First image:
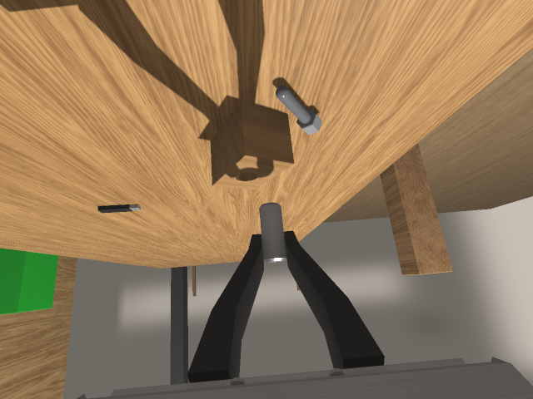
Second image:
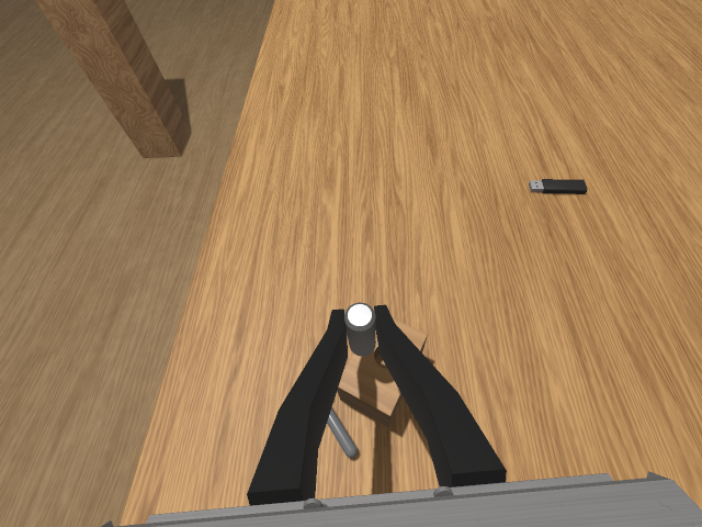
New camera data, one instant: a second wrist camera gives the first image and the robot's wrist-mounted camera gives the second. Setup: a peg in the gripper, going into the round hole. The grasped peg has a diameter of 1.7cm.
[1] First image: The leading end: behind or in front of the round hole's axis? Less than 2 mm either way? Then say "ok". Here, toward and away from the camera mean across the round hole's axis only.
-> ok
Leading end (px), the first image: (269,204)
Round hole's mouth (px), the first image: (246,177)
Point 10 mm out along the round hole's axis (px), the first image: (247,188)
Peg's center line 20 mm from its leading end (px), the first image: (272,230)
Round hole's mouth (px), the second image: (387,355)
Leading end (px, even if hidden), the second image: (362,344)
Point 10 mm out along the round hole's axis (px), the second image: (387,350)
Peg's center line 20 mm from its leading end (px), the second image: (361,332)
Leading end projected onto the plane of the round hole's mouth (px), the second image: (363,357)
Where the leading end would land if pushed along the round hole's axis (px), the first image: (266,175)
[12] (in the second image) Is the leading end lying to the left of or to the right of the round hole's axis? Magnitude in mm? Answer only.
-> Left, 16.0 mm
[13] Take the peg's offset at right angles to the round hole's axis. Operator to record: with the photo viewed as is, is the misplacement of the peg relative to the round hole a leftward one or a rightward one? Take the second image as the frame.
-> Leftward
